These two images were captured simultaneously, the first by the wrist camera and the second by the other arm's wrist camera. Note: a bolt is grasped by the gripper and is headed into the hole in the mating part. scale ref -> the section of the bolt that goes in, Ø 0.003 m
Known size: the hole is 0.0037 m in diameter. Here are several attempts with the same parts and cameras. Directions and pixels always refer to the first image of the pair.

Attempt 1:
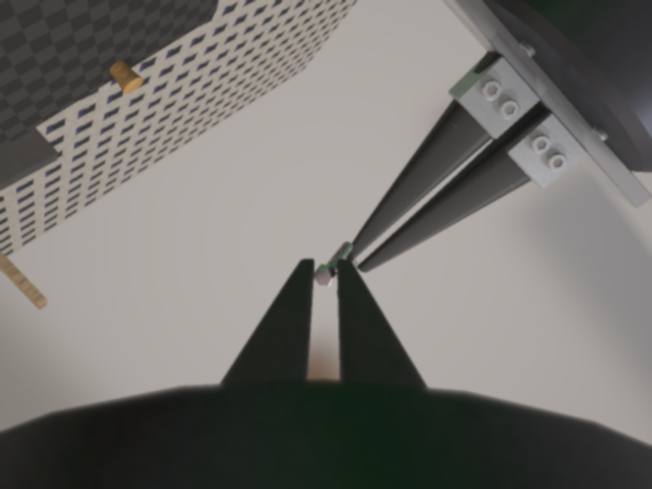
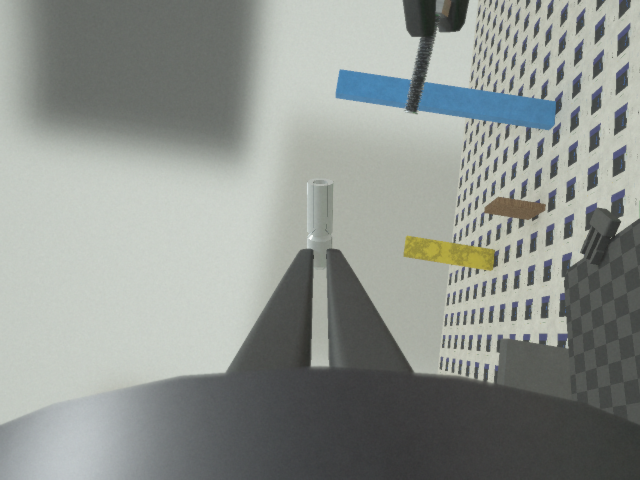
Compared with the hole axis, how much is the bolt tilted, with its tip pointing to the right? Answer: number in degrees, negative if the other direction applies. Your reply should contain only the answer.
14

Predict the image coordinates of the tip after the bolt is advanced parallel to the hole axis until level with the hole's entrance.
(351, 220)

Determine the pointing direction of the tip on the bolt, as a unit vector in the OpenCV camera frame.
[0.33, -0.38, 0.86]

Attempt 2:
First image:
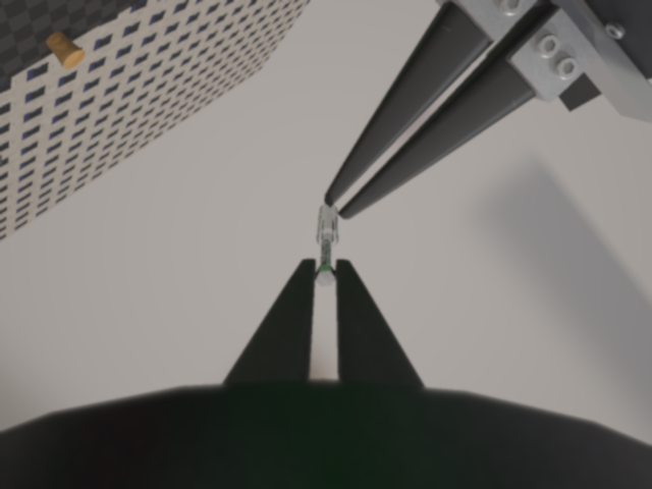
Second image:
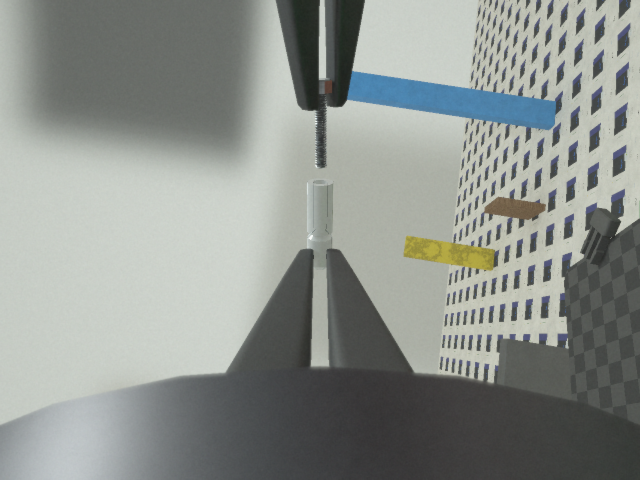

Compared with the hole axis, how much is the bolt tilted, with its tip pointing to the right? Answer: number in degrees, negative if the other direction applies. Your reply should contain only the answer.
-1

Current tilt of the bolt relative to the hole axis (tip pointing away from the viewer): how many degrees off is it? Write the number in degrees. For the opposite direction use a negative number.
0

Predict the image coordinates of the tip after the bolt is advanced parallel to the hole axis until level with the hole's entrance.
(326, 238)

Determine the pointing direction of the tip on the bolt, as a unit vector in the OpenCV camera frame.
[0.01, -0.41, 0.91]
